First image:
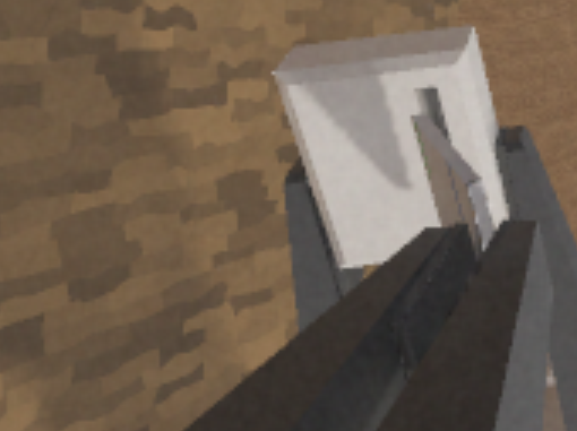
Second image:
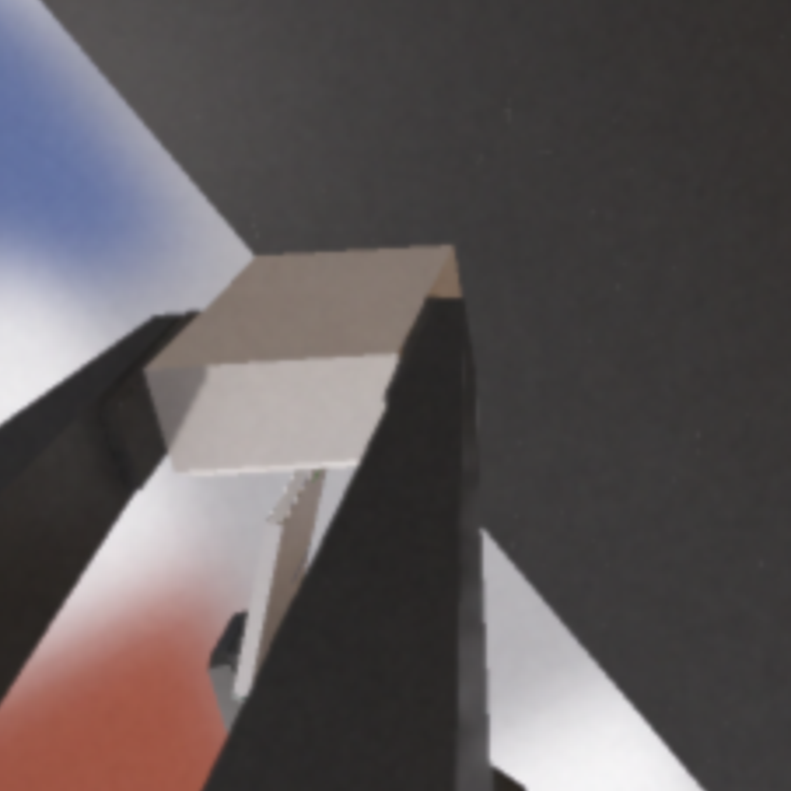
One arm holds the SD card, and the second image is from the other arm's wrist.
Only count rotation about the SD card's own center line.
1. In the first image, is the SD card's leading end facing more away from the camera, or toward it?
Away
